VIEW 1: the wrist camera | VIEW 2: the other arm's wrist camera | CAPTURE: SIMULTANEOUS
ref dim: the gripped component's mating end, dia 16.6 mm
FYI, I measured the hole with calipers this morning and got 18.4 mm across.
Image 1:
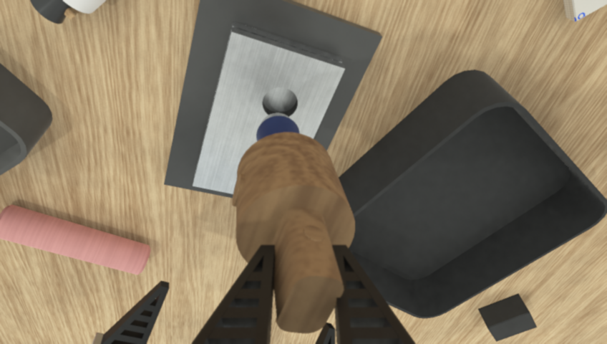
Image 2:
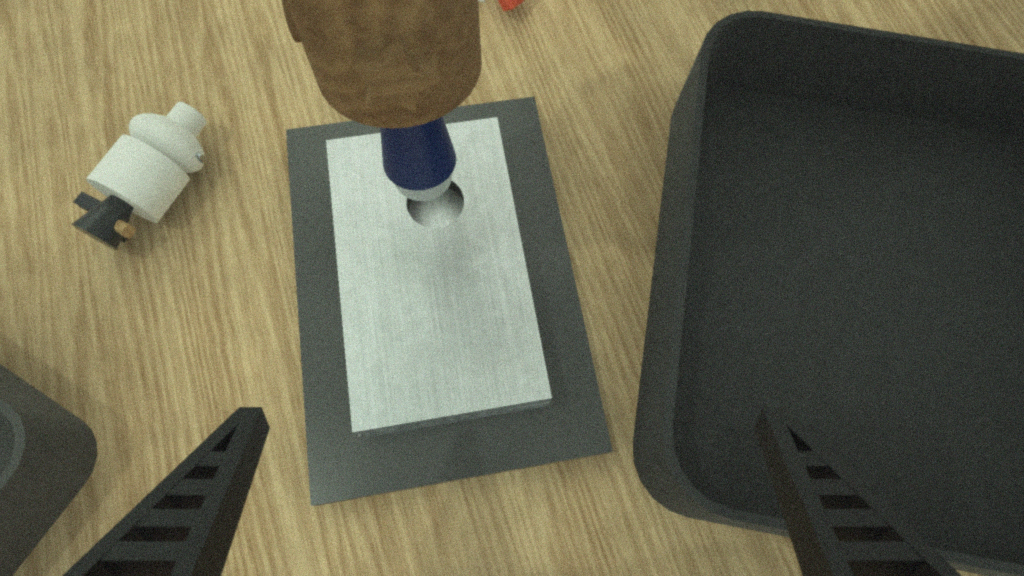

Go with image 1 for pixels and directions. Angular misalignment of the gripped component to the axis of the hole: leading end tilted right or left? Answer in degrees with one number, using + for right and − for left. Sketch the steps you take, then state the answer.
Leading end at (276, 128)
50 mm back along its center line: (287, 186)
If it were straight, that would be at (282, 199)
The difference has a component of 6.2 px right
At about 2.66 px/mm, that's 6.2 / 2.66 = 2.3 mm
Its tail end leans asin(2.3 / 50) = 3° that way, so its leading end points left
So: -3

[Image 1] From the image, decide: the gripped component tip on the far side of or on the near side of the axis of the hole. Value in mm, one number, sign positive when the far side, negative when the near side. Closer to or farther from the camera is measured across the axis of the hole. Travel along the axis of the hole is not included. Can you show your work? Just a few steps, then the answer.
Image 1: leading end at (276, 128), hole at (280, 103)
Image 2: leading end at (423, 178), hole at (435, 201)
Let g be the gap along the axis, d the offset away from image 1's camera, and s the offset to the right in image 1
s ≈ -2.8 mm
In image 1 it looks 11.5 mm out along the axis: 0.48 g + 0.88 d + 0.01 s = 11.5
In image 2 it looks 7.1 mm out along the axis: 0.46 g - 0.83 d + 0.31 s = 7.1
Solving: g = 20.6 mm, d = 1.8 mm
So: 1.8

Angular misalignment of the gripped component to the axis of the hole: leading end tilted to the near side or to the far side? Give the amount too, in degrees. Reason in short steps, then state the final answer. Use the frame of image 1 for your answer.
Leading end at (276, 128)
50 mm back along its center line: (287, 186)
If it were straight, that would be at (282, 199)
The difference has a component of 11.8 px to the near side
At about 1.98 px/mm, that's 11.8 / 1.98 = 6.0 mm
Its tail end leans asin(6.0 / 50) = 7° that way, so its leading end points to the far side
So: 7 degrees to the far side

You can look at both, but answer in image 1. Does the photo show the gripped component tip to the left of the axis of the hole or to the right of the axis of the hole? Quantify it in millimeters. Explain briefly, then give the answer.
Leading end at (276, 128), hole at (280, 103)
Gap along the axis ≈ 20.4 mm
Pushed straight in, it lands at (275, 107)
Its miss has a component of 5.4 px left
Scale that way ≈ 1.92 px/mm
Offset = 5.4 / 1.92 = 2.8 mm
So: 2.8 mm left
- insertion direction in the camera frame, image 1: [-0.10, -0.63, 0.77]
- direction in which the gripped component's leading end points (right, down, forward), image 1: [-0.14, -0.52, 0.84]
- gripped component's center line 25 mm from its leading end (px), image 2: (410, 118)
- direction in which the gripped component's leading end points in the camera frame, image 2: [0.00, 0.45, 0.89]
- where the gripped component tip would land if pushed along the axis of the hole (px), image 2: (430, 210)

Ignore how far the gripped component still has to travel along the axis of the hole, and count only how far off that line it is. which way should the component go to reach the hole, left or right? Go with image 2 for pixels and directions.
right

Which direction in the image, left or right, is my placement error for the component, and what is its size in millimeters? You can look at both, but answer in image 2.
Left, 2.0 mm
